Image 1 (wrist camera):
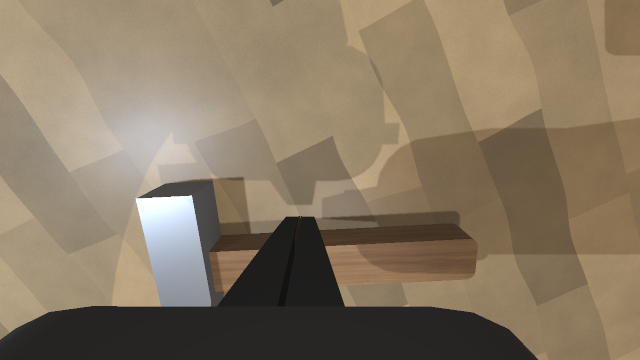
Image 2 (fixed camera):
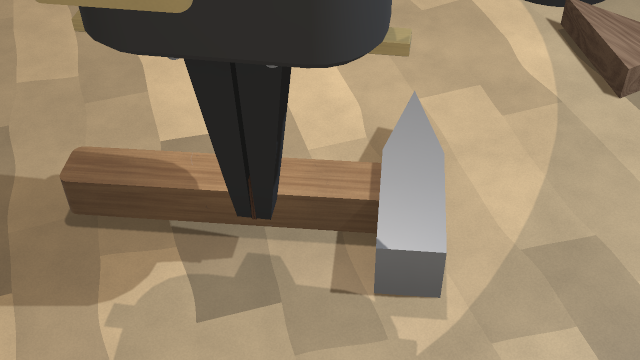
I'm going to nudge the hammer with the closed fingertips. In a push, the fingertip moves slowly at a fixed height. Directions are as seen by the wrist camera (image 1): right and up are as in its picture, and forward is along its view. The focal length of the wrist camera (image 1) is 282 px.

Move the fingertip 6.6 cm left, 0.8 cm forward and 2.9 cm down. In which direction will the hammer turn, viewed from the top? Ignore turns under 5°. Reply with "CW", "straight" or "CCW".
straight

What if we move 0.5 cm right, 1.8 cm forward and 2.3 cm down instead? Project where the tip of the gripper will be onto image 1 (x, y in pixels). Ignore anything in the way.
[310, 259]

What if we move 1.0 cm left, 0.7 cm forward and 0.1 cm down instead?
[282, 225]

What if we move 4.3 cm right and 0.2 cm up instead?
[380, 222]

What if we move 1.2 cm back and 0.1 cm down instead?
[298, 233]

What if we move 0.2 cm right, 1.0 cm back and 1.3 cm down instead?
[302, 256]
